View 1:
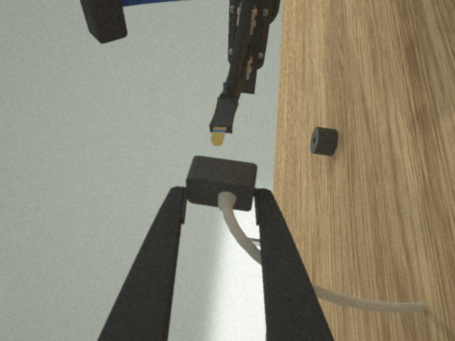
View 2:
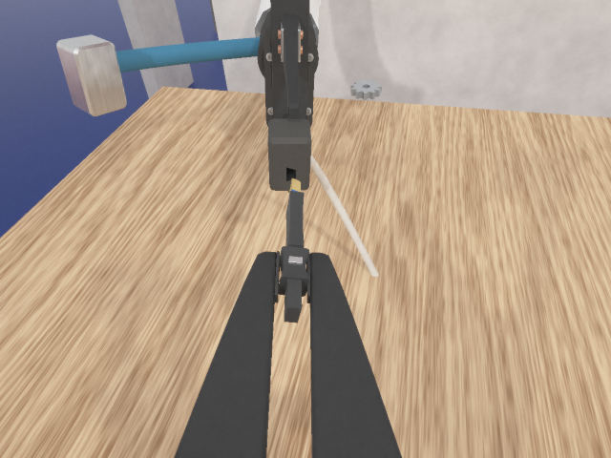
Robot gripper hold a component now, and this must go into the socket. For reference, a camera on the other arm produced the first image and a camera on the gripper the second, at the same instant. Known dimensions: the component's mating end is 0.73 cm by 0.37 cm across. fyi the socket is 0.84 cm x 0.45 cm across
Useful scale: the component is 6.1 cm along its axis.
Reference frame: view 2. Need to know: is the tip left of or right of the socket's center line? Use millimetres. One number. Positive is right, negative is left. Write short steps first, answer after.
Tip at (295, 183), socket at (291, 174)
Gap along the axis ≈ 18.9 mm
Pushed straight in, it lands at (293, 154)
Its miss has a component of 3.6 px right
Scale that way ≈ 2.25 px/mm
Offset = 3.6 / 2.25 = 1.6 mm
Answer: 1.6
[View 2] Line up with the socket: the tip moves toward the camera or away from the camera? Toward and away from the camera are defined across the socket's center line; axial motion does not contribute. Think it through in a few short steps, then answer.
View 2: tip at (295, 183), socket at (291, 174)
View 1: tip at (216, 144), socket at (232, 171)
Let g be the gap along the axis, d the offset away from view 2's camera, and s the offset to the right in view 2
s ≈ 1.6 mm
In view 2 it looks 3.6 mm out along the axis: 0.65 g + 0.76 d = 3.6
In view 1 it looks -11.2 mm across the axis (right is positive): 1.0 d + 0.05 s = -11.2
Solving: g = 18.7 mm, d = -11.3 mm
Answer: Away
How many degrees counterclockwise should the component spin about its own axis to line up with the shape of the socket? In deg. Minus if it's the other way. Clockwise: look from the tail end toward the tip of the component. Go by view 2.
7
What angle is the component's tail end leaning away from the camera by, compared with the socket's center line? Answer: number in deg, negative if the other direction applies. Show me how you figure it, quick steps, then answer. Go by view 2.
If it were straight, the component would be seen about 41° from end-on
It's seen about 41° from end-on
Its tail end leans 41 - 41 = 0°
Answer: 0
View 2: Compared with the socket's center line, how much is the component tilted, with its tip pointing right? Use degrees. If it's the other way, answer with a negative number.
2
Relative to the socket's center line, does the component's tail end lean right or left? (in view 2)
Left
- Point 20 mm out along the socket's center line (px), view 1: (238, 144)
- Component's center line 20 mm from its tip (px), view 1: (223, 119)
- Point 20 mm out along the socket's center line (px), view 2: (292, 205)
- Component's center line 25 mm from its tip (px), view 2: (294, 229)
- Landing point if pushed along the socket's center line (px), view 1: (209, 169)
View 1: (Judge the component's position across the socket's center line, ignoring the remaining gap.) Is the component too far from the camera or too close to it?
Too far from the camera, by 2.7 mm.
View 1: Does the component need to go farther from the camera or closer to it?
Closer to the camera, by 2.7 mm.
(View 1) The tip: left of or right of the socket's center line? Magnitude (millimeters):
11.0 mm left
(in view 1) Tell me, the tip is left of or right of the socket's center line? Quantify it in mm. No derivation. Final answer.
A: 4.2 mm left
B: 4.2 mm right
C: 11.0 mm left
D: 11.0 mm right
C
